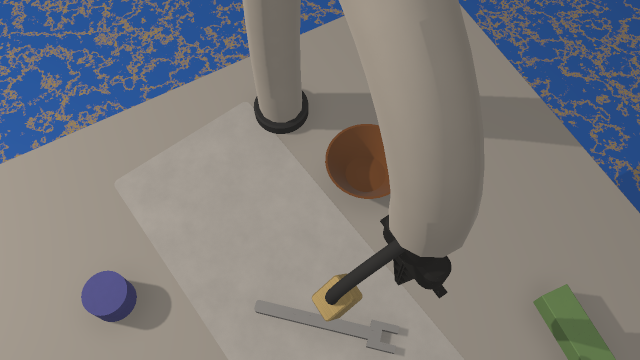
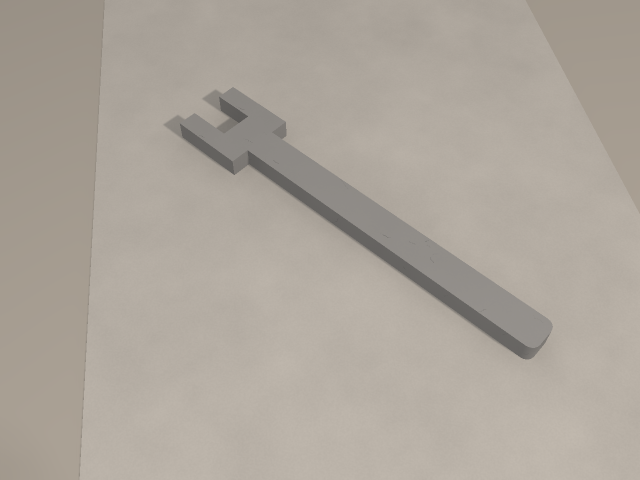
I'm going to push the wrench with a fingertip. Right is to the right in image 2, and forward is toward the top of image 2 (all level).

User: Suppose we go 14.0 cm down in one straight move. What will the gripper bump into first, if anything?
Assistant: Nothing
